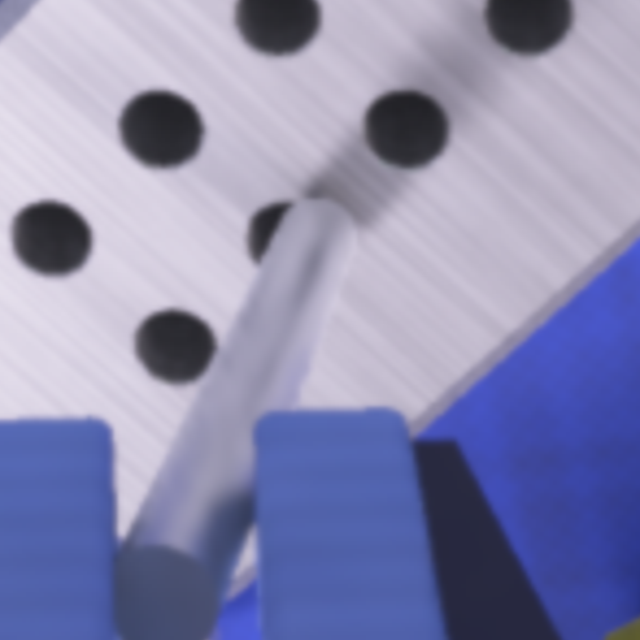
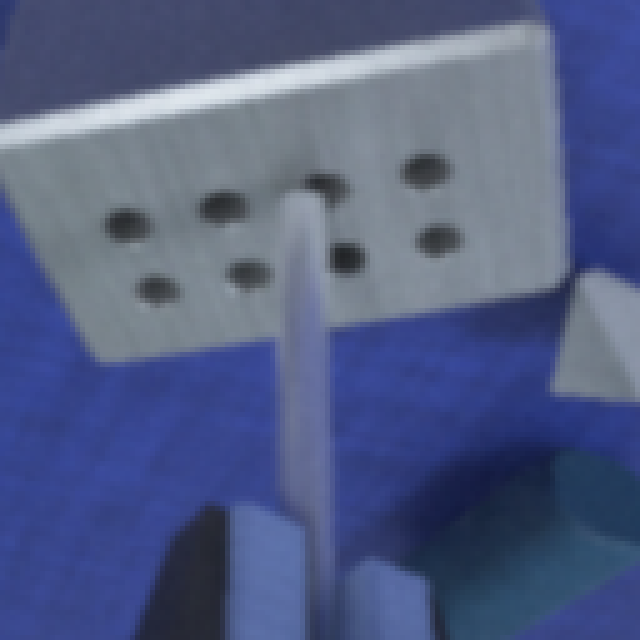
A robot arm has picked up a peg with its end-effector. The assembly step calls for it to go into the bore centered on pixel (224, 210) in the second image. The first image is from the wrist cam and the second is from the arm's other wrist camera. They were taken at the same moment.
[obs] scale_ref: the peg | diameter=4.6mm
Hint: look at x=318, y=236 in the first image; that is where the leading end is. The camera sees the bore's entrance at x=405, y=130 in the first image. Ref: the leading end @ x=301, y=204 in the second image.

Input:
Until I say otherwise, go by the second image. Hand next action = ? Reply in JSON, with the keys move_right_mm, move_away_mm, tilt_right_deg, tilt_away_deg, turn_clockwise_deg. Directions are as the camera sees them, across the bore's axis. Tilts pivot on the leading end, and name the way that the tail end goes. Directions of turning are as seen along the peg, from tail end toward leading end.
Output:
{"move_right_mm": -7.6, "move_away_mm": 2.2, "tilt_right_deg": 2, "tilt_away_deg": -9, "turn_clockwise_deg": 0}
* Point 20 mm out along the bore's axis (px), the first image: x=393, y=299
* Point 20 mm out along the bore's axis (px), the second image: x=223, y=369
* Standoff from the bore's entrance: 2 mm
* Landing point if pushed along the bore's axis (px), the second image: x=300, y=193
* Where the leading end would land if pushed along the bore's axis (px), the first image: x=320, y=222
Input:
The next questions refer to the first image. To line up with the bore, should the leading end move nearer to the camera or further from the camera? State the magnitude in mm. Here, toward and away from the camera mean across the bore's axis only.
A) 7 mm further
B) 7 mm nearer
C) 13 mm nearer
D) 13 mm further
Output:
B
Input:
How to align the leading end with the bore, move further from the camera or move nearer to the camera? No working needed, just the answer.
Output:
Nearer
